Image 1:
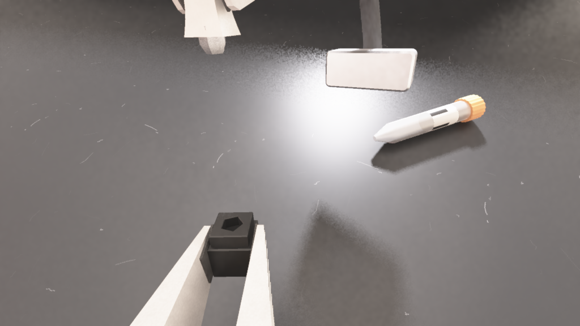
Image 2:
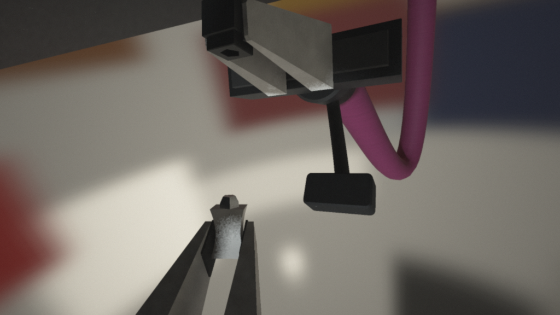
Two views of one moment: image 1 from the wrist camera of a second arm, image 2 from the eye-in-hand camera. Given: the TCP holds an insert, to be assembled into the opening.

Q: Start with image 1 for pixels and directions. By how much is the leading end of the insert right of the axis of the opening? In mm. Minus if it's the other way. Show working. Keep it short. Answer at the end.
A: Tip at (215, 53), opening at (232, 223)
Gap along the axis ≈ 69.9 mm
Pushed straight in, it lands at (241, 214)
Its miss has a component of 11.0 px right
Scale that way ≈ 2.26 px/mm
Offset = 11.0 / 2.26 = 4.9 mm
Final answer: 4.9
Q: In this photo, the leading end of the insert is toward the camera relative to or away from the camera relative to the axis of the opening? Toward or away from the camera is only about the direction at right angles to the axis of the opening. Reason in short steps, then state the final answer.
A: Image 1: tip at (215, 53), opening at (232, 223)
Image 2: tip at (229, 195), opening at (230, 53)
Let g be the gap along the axis, d the offset away from image 1's camera, and s the offset to the right in image 1
s ≈ 4.9 mm
In image 1 it looks 56.3 mm out along the axis: 0.76 g + 0.65 d - 0.02 s = 56.3
In image 2 it looks 62.9 mm out along the axis: 0.93 g - 0.2 d - 0.3 s = 62.9
Solving: g = 70.2 mm, d = 4.7 mm
Final answer: Away
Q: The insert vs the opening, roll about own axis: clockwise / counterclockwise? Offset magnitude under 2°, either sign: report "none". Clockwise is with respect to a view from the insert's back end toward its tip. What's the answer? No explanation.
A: Clockwise
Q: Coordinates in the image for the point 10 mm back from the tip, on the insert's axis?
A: (209, 19)
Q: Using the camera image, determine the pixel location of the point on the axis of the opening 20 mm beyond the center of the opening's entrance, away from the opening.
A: (225, 186)
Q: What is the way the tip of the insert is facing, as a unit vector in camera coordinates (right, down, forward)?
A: [0.04, 0.87, 0.48]
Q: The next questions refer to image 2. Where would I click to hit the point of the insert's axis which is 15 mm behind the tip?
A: (229, 226)
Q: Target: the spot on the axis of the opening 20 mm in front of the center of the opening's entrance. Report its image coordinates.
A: (231, 93)
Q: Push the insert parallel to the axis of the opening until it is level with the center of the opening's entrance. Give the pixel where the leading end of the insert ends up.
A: (227, 47)
